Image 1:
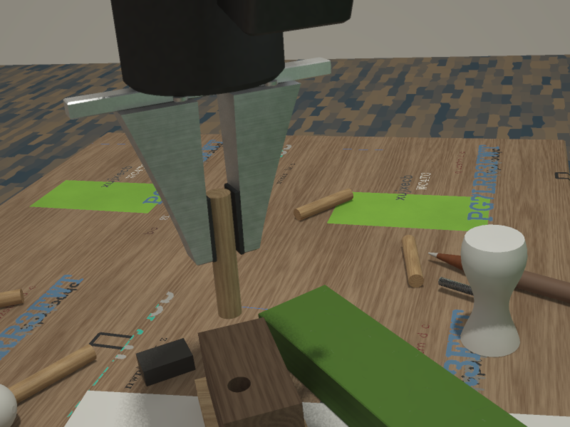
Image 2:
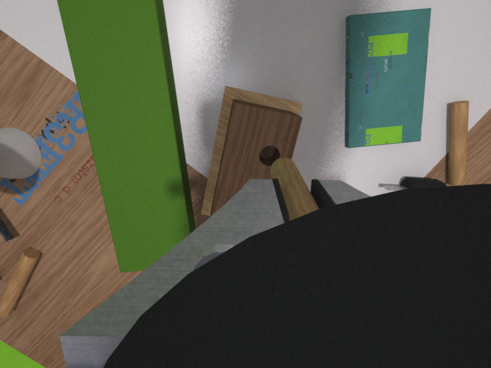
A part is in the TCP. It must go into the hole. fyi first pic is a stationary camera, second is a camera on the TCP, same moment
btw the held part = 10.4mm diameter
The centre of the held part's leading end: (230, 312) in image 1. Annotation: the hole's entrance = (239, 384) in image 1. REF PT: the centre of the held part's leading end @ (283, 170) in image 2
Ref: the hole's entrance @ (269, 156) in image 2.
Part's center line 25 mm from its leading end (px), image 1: (224, 261)
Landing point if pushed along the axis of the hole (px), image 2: (270, 148)
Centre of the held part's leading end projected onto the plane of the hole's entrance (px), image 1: (241, 389)
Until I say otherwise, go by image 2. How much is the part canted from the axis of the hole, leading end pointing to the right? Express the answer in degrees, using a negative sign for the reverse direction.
2.9
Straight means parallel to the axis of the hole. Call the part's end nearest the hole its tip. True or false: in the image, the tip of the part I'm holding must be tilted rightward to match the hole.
False
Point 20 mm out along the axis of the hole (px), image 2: (274, 165)
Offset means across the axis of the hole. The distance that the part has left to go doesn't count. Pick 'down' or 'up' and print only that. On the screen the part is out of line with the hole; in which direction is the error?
up
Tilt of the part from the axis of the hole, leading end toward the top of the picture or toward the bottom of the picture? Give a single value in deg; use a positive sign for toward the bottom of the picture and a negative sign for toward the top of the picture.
-1.1
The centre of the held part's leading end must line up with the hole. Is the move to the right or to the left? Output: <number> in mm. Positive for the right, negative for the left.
-0.4
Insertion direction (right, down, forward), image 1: [0.09, 0.89, 0.44]
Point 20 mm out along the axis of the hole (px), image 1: (233, 349)
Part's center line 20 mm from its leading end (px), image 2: (289, 186)
